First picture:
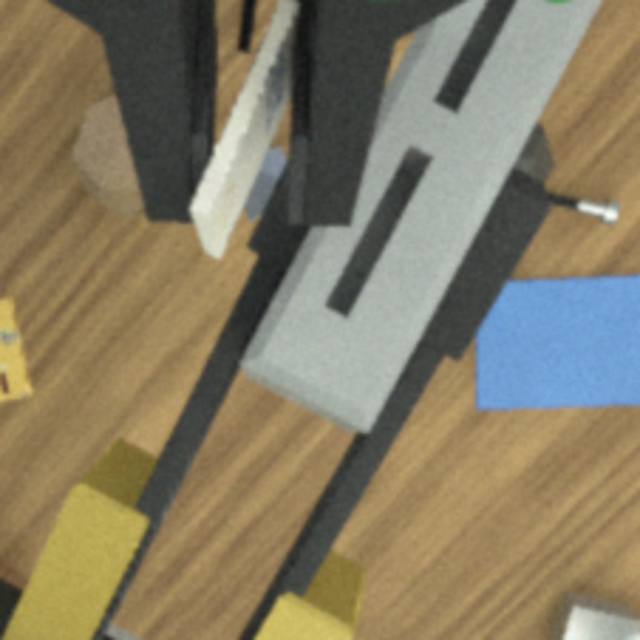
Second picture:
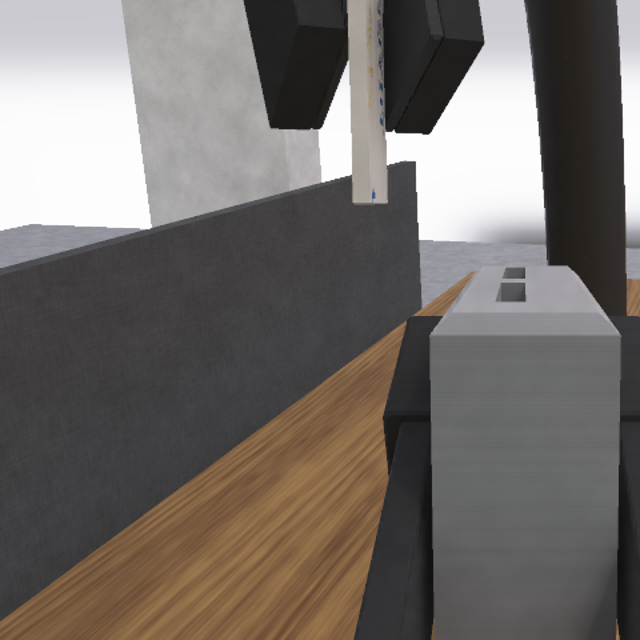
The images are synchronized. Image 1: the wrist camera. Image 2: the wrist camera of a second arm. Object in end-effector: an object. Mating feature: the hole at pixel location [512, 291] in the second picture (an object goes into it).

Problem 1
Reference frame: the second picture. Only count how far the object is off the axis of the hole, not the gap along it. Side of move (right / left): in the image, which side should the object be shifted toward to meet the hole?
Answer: Right

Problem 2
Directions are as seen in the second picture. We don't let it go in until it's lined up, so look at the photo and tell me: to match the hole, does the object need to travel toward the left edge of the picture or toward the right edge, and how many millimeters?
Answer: Toward the right edge, 19 mm

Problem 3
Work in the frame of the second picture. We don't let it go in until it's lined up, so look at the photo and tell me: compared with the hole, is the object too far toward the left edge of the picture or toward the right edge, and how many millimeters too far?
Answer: Toward the left edge, 19 mm

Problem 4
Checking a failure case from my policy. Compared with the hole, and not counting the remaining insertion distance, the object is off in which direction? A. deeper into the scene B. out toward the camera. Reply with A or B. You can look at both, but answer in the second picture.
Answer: B
